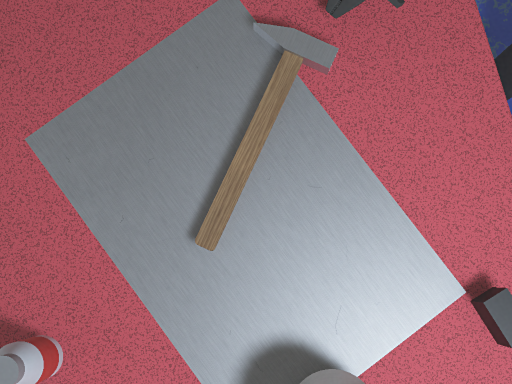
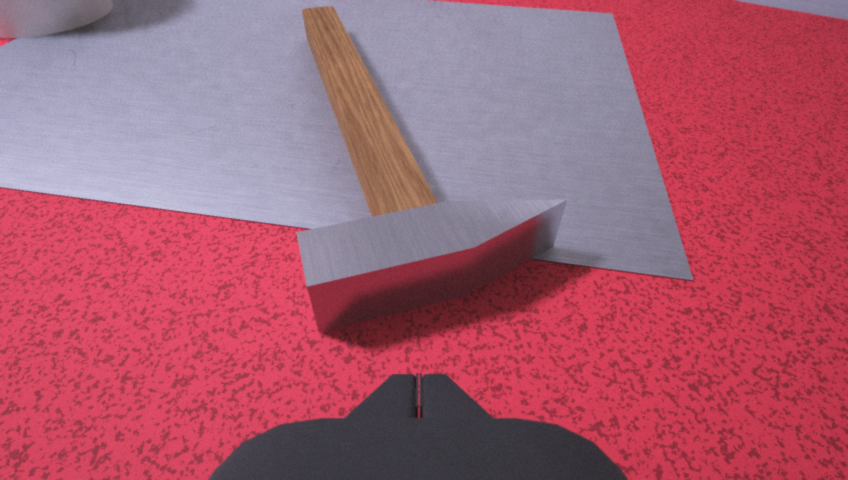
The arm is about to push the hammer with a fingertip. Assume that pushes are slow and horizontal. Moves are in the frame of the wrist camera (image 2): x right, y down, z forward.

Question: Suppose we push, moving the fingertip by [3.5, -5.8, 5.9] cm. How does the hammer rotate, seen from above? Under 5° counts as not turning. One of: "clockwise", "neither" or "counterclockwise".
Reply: counterclockwise

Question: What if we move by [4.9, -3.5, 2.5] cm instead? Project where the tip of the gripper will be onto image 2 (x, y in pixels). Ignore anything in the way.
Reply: [570, 257]
